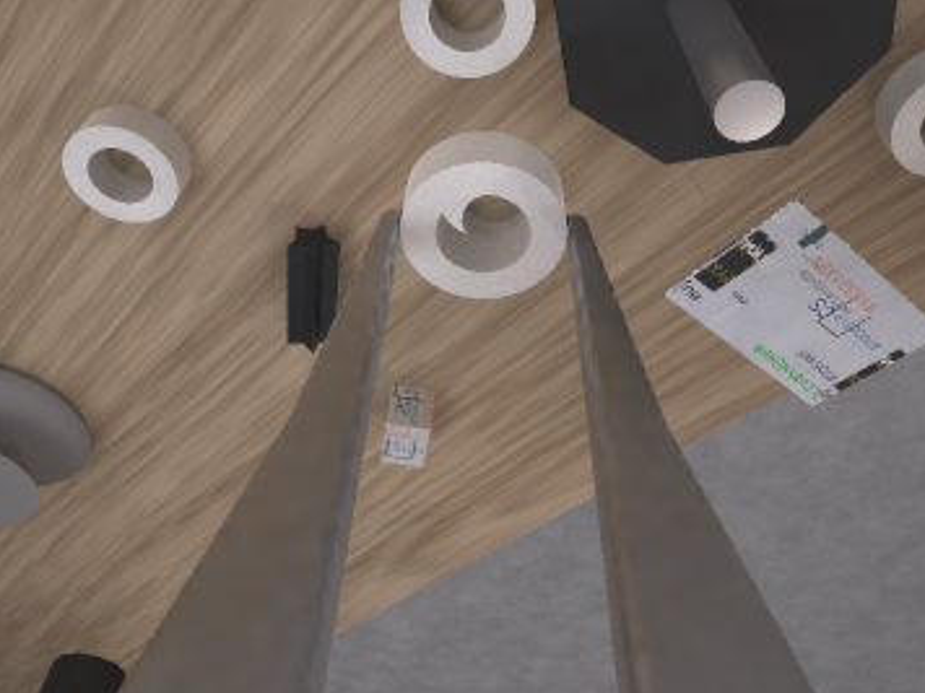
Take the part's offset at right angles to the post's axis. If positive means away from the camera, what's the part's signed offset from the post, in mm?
+7.9 mm
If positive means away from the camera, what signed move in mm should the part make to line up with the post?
-7.9 mm
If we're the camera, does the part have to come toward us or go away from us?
toward us
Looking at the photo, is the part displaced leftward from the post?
Yes
